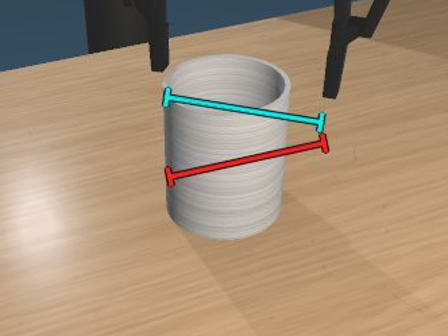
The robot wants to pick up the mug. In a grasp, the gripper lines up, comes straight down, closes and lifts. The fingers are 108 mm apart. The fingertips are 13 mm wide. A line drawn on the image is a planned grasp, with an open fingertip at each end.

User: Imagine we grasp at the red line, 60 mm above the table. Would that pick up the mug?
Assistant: No.
